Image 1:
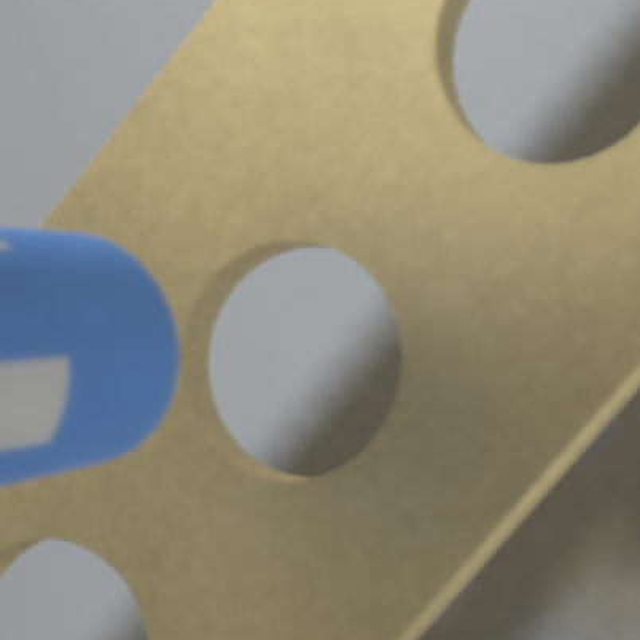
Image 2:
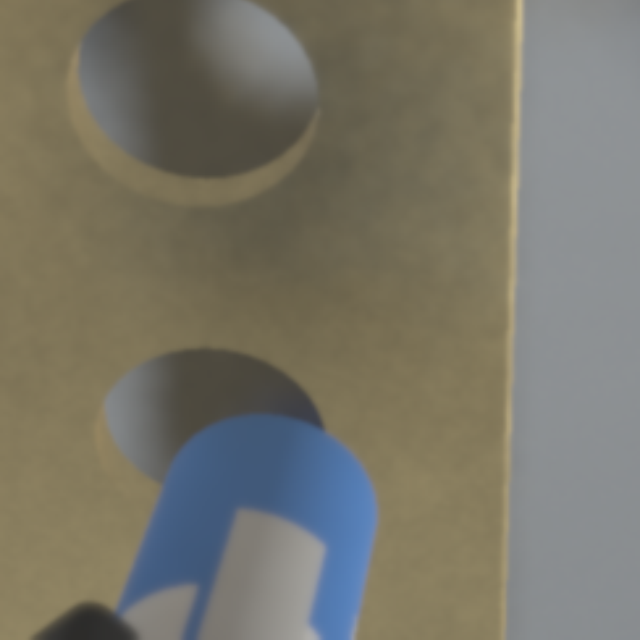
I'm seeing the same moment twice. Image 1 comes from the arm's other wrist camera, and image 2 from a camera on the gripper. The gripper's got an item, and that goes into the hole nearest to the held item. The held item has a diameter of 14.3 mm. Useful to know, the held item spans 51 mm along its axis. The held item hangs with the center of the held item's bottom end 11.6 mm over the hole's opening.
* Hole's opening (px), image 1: (288, 360)
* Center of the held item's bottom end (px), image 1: (78, 349)
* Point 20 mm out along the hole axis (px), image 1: (94, 342)
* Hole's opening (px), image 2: (211, 442)
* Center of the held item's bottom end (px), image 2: (271, 502)
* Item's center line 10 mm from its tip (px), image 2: (240, 608)
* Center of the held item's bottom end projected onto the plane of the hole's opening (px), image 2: (288, 388)
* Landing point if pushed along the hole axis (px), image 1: (190, 358)
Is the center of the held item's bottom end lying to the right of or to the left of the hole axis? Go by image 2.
Right
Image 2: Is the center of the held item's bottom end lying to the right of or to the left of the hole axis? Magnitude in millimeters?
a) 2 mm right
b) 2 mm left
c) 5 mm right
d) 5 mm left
c
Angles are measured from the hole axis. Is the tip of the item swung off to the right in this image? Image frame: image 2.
Yes.
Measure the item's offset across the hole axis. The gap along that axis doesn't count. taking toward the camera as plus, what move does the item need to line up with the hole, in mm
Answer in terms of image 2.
-6 mm
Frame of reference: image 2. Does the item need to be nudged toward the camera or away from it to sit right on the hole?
Away from it
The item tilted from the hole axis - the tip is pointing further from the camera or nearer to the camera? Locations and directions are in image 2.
Further
